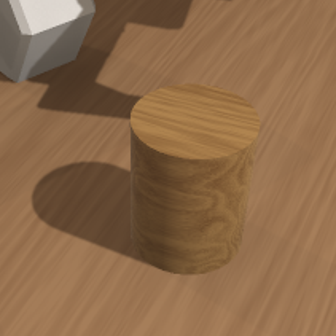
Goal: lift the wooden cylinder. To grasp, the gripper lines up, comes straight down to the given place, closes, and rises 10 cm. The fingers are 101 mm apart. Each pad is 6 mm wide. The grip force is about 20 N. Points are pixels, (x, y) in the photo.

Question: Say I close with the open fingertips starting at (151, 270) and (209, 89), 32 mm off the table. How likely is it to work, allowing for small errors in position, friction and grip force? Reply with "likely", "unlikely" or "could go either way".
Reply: likely
